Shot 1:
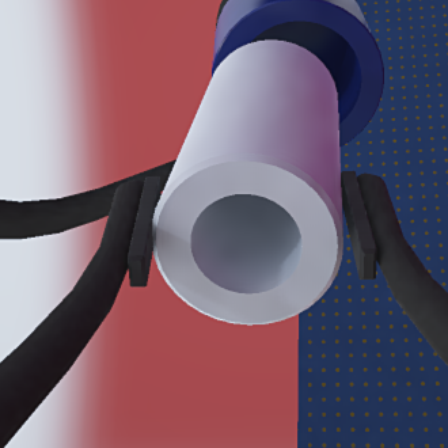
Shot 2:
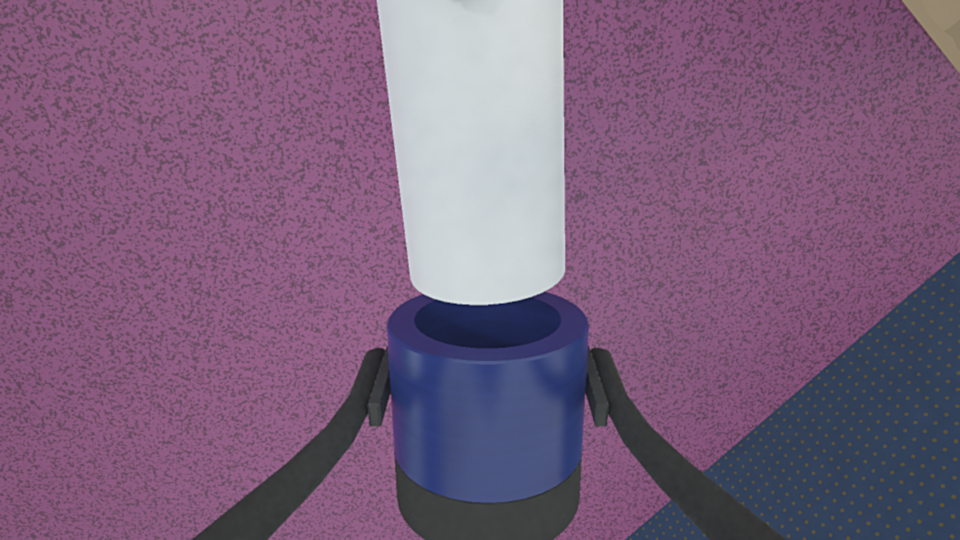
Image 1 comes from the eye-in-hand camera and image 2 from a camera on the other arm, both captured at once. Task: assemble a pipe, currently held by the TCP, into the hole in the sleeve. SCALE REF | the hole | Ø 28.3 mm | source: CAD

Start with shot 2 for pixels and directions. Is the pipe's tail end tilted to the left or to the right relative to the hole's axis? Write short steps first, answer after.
Tip at [487, 269]
30 mm back along its center line: [476, 94]
If it were straight, that would be at [487, 93]
The difference has a component of 10.6 px to the left
At about 6.27 px/mm, that's 10.6 / 6.27 = 1.7 mm
Its tail end leans asin(1.7 / 30) = 3° that way, so its tip points to the right
=> left

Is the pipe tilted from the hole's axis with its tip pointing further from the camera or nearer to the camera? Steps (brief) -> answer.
If it were straight, the pipe would be seen about 72° from end-on
It's seen about 66° from end-on
Its tail end leans 72 - 66 = 6° nearer to the camera, so its tip points further from the camera
=> further

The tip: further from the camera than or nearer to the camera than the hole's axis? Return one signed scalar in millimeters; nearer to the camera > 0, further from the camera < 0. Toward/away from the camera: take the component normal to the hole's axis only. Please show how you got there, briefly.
Shot 2: tip at [487, 269], hole at [487, 316]
Shot 1: tip at [272, 103], hole at [298, 82]
Let g be the gap along the axis, d the offset away from shot 2's camera, and s the offset to the right in shot 2
s ≈ 0.0 mm
In shot 2 it looks 8.4 mm out along the axis: 0.92 g + 0.38 d = 8.4
In shot 1 it looks -6.1 mm across the axis (right is positive): 0.99 d - 0.16 s = -6.1
Solving: g = 11.7 mm, d = -6.2 mm
=> 6.2
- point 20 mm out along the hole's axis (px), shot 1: [304, 118]
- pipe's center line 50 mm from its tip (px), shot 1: [251, 214]
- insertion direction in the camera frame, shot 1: [-0.04, -0.36, 0.93]
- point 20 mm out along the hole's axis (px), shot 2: [487, 215]
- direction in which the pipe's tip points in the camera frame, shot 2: [0.06, 0.91, 0.40]
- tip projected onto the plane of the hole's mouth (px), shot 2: [487, 329]
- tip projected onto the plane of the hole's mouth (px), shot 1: [270, 82]

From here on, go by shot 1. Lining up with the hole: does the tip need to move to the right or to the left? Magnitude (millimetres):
right, 6.1 mm

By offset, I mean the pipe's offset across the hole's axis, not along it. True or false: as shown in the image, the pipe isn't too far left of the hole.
False
